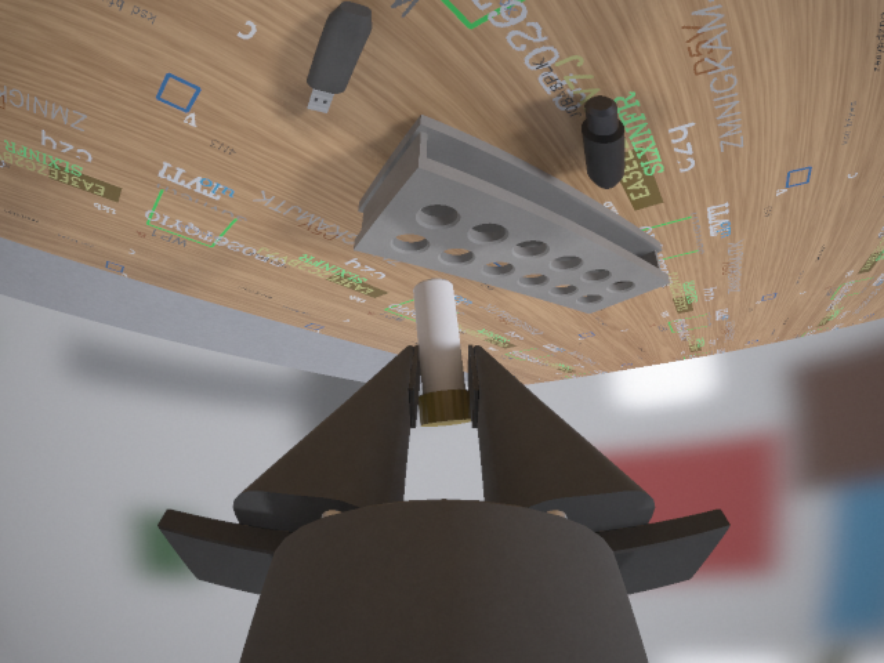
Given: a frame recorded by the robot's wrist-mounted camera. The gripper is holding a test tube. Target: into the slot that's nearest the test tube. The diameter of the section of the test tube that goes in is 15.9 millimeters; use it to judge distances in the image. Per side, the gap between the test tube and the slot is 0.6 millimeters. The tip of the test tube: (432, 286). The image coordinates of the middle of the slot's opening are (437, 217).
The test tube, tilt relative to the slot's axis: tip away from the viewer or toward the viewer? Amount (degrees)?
away, 1 deg
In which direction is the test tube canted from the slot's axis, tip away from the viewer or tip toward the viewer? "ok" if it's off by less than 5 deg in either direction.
ok
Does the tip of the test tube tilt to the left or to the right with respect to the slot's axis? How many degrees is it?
left, 6 deg
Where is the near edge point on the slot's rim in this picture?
(438, 206)
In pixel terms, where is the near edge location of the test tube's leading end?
(432, 278)
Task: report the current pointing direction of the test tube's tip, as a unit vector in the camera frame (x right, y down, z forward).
[-0.11, -0.95, 0.30]
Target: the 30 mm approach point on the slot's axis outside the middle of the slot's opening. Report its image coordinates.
(437, 280)
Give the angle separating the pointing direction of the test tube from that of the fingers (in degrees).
47 deg
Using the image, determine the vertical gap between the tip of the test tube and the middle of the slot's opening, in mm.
32.4 mm
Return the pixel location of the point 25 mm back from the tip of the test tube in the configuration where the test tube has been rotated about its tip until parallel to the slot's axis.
(432, 347)
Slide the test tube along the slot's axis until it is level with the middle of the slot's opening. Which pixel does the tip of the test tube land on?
(433, 218)
